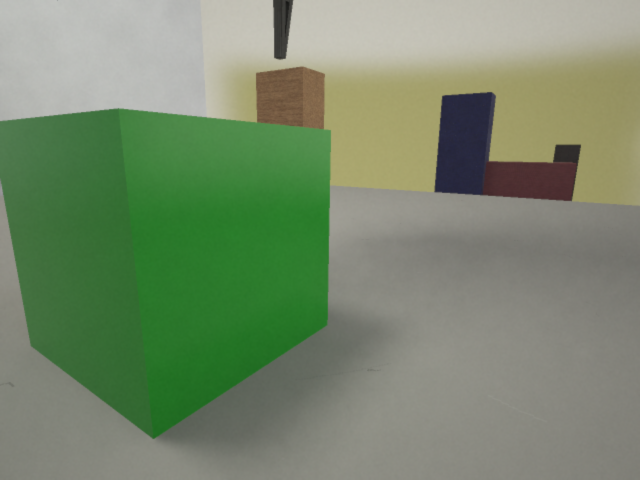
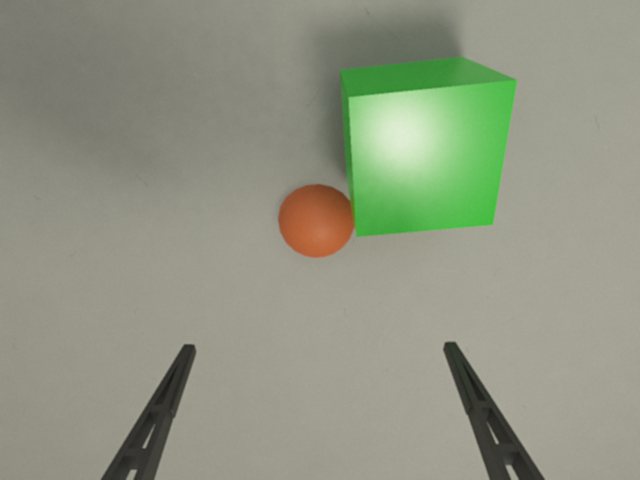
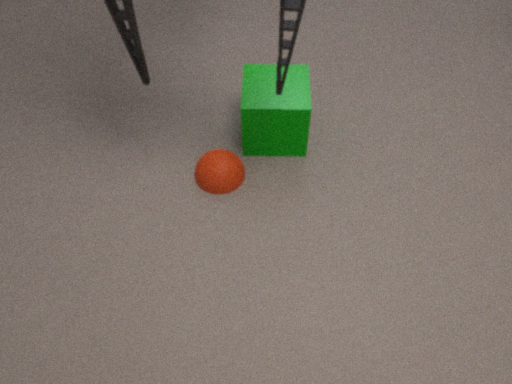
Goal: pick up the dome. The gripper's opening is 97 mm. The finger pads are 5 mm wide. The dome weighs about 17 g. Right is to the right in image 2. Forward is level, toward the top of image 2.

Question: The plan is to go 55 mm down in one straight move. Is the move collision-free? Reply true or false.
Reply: true
